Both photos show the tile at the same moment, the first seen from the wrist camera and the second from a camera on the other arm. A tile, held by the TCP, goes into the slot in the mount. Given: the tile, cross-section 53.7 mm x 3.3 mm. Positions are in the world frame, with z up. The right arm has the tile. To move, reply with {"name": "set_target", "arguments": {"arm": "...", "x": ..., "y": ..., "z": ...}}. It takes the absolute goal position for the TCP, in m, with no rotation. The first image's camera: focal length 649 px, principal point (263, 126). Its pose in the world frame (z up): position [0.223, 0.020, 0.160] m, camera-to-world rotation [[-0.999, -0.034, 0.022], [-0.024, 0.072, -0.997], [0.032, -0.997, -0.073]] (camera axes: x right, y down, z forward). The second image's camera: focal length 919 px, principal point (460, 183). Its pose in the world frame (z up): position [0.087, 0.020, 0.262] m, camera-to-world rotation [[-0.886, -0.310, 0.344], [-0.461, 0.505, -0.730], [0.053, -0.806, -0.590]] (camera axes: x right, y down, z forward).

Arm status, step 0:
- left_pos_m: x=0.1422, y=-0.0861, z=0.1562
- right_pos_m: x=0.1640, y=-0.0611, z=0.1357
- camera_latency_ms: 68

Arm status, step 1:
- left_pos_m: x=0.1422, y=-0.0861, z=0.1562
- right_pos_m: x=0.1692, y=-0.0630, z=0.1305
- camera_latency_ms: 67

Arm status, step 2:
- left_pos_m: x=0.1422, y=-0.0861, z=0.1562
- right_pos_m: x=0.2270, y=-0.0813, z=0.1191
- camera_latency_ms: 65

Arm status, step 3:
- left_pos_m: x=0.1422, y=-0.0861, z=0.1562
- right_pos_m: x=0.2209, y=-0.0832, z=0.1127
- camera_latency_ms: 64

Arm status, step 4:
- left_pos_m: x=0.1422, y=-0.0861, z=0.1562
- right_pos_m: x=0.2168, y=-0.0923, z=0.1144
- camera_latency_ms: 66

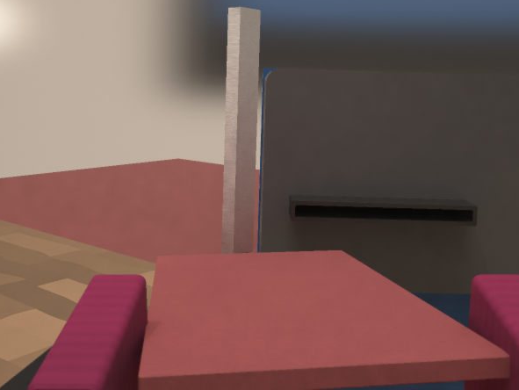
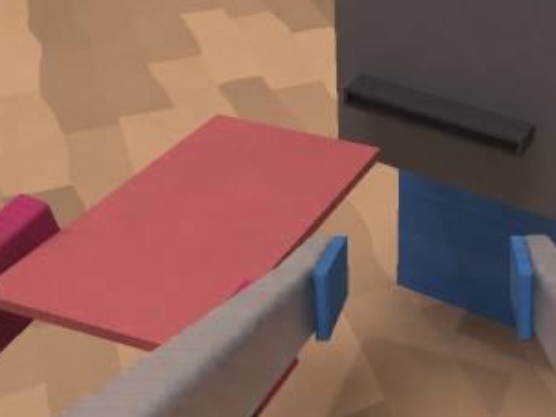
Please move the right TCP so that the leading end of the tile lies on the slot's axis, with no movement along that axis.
{"name": "set_target", "arguments": {"arm": "right", "x": 0.1770, "y": -0.0937, "z": 0.1271}}
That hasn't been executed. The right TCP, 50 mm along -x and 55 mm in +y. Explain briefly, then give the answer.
Now at x=0.2168, y=-0.0923, z=0.1144
Move by x=-0.0500, y=0.0550, z=0.0000
x: 0.2168 - 0.0500 = 0.1668
y: -0.0923 + 0.0550 = -0.0373
z: 0.1144 + 0.0000 = 0.1144
Final answer: {"name": "set_target", "arguments": {"arm": "right", "x": 0.1668, "y": -0.0373, "z": 0.1144}}
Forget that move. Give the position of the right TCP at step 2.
x=0.2270, y=-0.0813, z=0.1191
